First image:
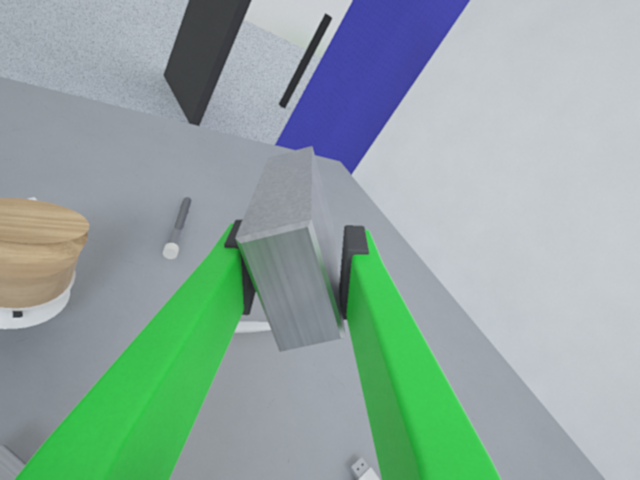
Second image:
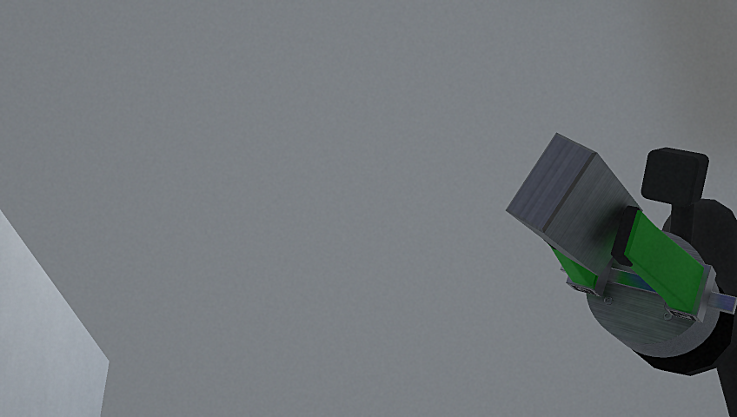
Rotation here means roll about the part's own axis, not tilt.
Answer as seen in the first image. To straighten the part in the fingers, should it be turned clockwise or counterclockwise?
clockwise

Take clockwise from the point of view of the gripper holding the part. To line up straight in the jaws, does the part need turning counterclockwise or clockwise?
clockwise

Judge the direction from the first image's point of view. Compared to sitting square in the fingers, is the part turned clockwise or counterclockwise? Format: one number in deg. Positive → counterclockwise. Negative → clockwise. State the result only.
17
